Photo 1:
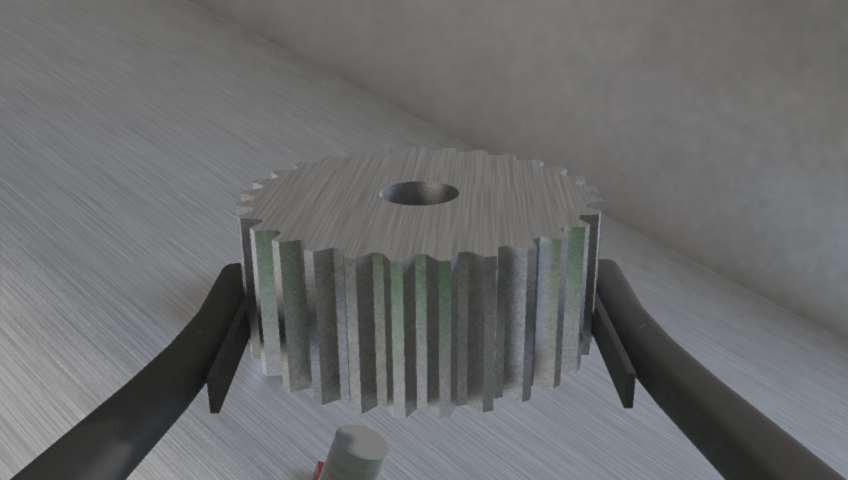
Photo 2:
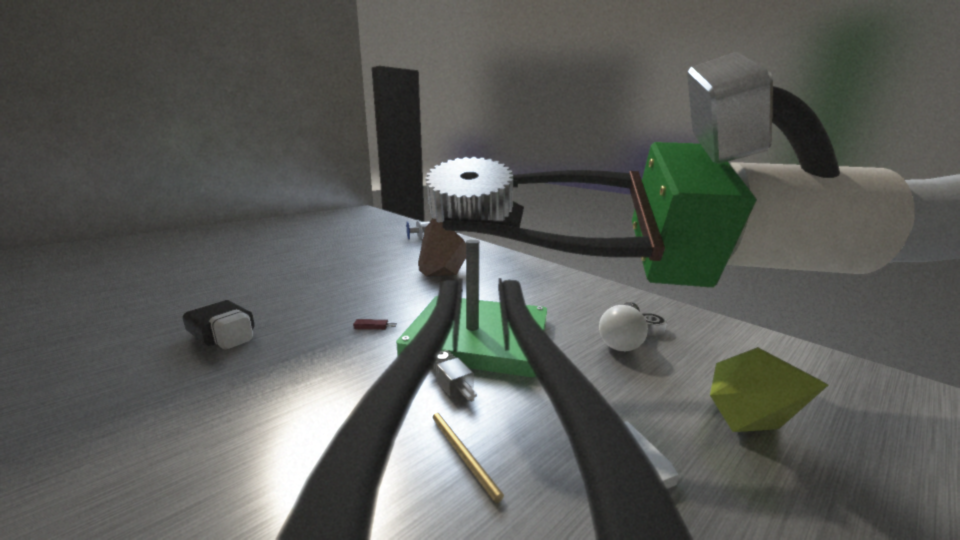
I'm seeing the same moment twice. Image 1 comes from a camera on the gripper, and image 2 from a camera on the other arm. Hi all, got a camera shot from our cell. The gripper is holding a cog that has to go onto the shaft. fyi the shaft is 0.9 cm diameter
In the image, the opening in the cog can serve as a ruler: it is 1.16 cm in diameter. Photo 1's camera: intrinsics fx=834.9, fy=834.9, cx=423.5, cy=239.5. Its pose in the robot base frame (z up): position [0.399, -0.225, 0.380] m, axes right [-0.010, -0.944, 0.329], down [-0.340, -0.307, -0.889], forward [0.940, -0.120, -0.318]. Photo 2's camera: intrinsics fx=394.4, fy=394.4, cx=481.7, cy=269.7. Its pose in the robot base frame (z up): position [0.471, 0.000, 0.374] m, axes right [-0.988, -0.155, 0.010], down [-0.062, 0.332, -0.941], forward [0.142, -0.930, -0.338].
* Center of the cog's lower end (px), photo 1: [420, 324]
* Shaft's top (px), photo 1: [362, 441]
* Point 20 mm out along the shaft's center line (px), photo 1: [402, 335]
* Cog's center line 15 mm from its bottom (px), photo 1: [419, 233]
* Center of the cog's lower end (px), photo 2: [470, 206]
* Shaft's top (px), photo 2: [472, 241]
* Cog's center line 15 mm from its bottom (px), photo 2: [469, 185]
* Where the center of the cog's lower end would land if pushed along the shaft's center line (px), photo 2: [470, 240]
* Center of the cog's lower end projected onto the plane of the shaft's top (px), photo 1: [376, 439]
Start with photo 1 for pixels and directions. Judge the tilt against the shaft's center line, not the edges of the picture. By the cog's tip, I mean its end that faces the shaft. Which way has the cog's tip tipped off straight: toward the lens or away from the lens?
Away from the lens, by 4.2°.
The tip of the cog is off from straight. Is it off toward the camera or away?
away
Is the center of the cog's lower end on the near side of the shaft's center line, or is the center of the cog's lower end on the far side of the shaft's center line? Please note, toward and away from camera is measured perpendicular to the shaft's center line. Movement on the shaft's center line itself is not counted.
Far side
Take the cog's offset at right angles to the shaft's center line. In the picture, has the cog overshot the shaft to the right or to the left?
It has overshot to the right.
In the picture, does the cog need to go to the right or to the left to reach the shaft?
It needs to go to the left.
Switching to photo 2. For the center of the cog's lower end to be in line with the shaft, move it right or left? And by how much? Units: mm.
1 mm right
